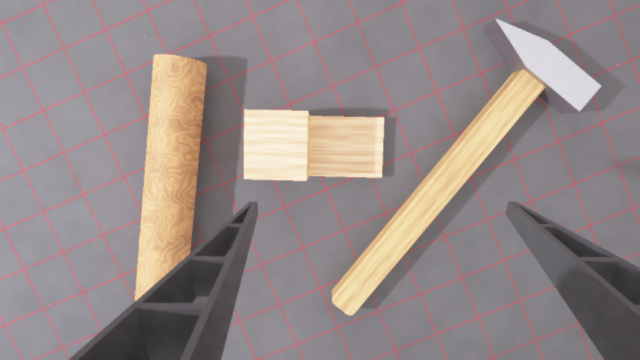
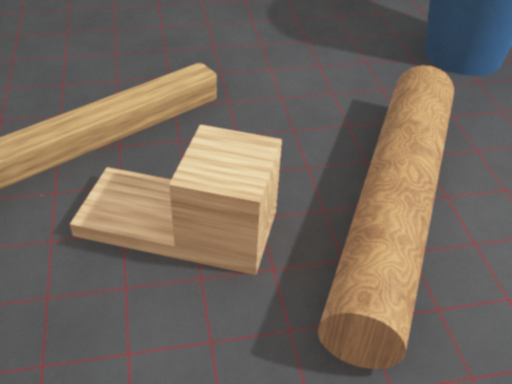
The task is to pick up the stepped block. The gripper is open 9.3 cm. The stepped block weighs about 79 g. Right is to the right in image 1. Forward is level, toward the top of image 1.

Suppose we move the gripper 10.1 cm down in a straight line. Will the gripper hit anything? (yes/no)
no
